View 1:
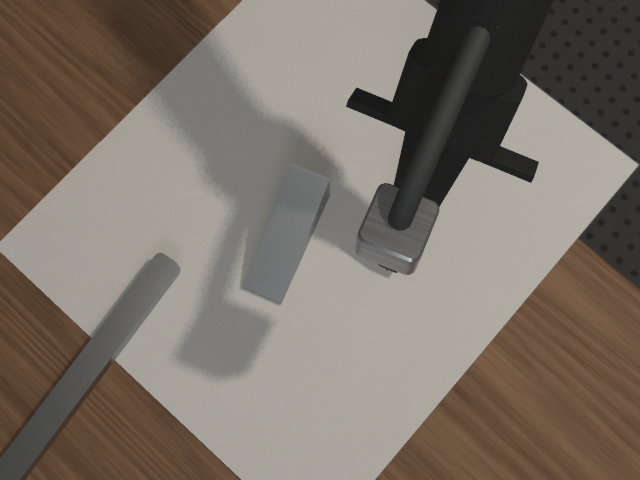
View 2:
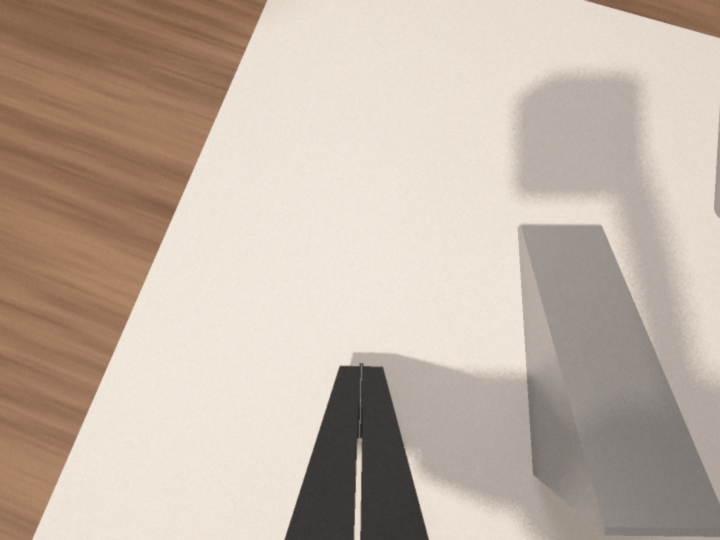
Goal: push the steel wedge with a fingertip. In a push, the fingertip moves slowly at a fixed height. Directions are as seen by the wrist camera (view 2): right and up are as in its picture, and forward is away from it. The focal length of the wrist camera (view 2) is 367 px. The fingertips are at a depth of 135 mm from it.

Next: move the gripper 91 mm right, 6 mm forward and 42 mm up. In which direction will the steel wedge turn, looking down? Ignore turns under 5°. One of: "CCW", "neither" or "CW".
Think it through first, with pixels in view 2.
The push goes from (361, 377) to (597, 263).
In view 2, it goes mostly right.
The center of mass is at (592, 386). Projected to the push's height, it's at (576, 382).
The push's line passes above the center of mass.
Pushing right, above the center of mass, turns it clockwise.
Answer: CW
